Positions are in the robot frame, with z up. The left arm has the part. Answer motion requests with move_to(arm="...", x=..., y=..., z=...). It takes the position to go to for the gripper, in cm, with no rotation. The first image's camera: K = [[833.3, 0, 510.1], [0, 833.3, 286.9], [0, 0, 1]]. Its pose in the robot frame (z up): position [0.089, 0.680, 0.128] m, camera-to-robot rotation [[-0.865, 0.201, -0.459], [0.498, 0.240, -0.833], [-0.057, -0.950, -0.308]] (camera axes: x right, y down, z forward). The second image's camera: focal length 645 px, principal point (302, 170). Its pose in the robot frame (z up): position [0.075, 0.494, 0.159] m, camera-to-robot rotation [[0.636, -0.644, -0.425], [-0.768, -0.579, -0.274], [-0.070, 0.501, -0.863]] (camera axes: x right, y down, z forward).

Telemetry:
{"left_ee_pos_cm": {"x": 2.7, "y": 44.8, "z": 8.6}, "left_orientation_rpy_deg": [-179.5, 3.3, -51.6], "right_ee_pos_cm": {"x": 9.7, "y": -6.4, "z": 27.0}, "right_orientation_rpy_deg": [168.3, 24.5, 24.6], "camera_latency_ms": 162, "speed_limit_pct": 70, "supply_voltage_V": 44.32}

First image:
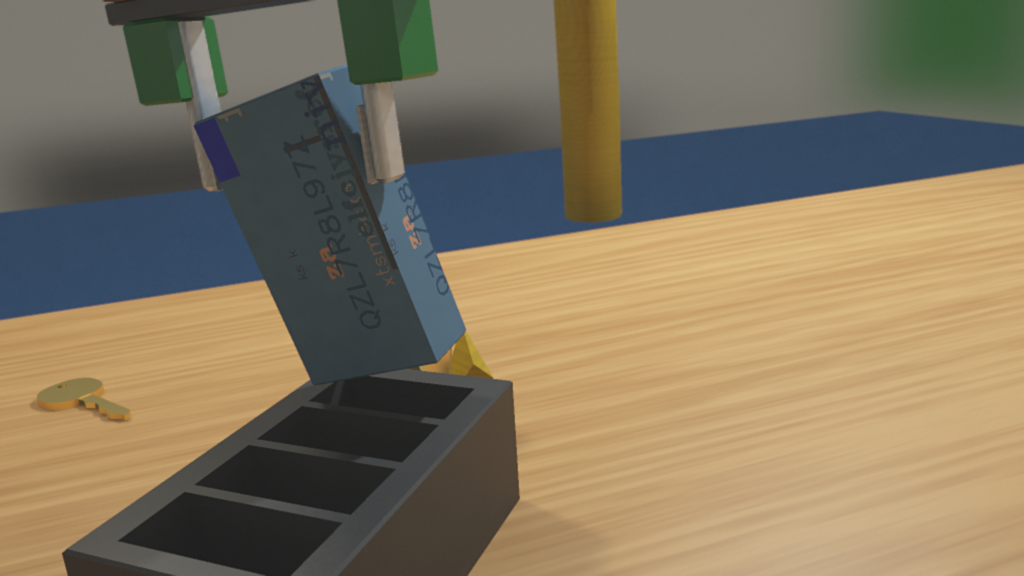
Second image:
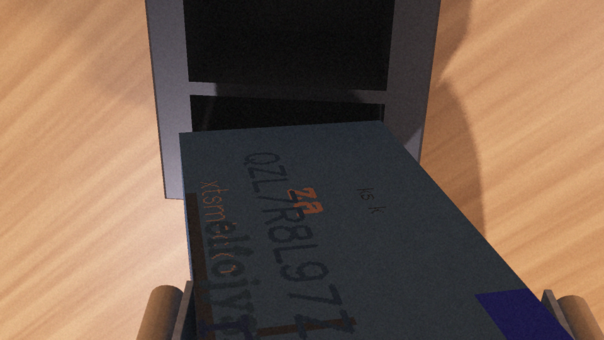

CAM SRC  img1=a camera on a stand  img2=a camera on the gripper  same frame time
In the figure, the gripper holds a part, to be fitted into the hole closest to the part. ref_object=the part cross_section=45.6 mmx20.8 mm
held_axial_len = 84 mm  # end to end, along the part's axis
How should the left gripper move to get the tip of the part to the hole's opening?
move_to(arm="left", x=2.8, y=44.9, z=7.5)
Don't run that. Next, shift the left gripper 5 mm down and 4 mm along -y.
move_to(arm="left", x=2.7, y=44.4, z=8.1)
